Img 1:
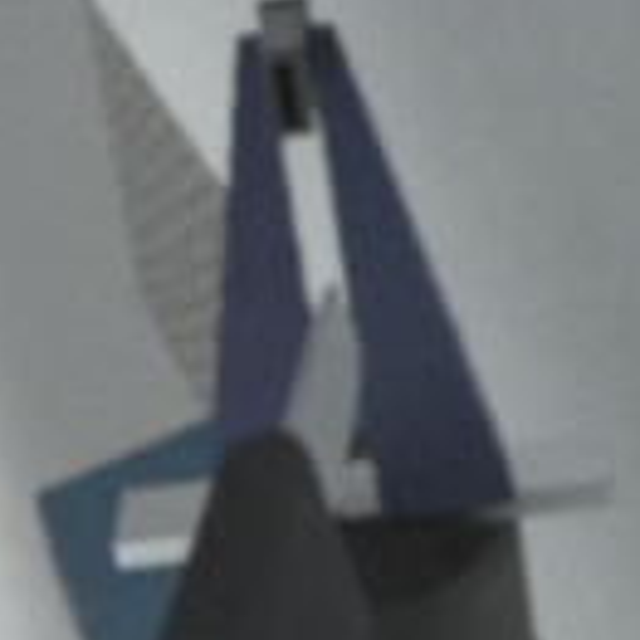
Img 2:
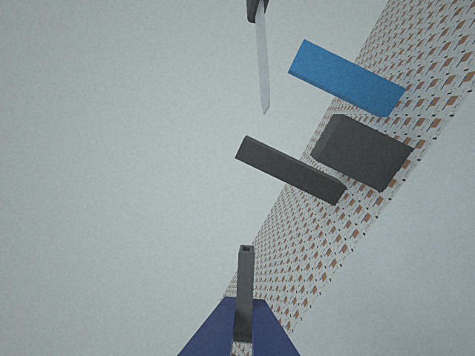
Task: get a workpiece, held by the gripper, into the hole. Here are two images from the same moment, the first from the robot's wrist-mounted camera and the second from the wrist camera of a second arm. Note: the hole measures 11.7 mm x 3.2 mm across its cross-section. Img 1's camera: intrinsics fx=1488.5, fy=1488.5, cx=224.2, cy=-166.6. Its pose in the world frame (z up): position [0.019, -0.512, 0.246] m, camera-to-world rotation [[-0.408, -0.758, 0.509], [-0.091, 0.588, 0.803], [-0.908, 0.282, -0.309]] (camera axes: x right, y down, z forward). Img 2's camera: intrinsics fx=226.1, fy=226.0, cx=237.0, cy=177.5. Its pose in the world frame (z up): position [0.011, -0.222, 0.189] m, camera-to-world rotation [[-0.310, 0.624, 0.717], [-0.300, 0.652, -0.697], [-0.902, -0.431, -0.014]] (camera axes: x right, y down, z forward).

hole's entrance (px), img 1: (287,94)
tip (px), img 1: (343,313)
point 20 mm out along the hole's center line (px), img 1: (286,129)
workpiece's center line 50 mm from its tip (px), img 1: (303,501)
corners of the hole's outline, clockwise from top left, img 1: (273,63), (291,60), (301,125), (283,128)
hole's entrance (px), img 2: (246,248)
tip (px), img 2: (266,110)
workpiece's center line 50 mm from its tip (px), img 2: (259,18)
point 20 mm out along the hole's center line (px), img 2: (248,207)
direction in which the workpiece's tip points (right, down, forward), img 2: [0.04, 0.98, -0.18]
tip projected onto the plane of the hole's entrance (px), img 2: (260,254)
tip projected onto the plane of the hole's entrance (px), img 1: (331,153)
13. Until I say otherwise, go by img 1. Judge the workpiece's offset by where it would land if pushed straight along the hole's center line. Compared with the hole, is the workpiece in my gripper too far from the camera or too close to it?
It's too far from the camera.
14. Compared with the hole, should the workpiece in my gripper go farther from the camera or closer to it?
It should go closer to the camera.
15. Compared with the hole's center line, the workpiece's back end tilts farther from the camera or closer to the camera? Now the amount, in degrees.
closer, 3°
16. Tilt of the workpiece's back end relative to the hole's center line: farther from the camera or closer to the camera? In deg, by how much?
closer, 3°
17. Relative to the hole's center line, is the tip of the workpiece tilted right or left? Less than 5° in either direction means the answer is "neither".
right
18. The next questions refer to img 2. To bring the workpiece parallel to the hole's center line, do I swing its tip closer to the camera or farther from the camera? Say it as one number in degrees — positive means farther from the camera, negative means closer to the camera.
4
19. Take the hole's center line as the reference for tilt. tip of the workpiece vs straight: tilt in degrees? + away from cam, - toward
-4°
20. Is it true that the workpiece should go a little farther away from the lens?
Yes
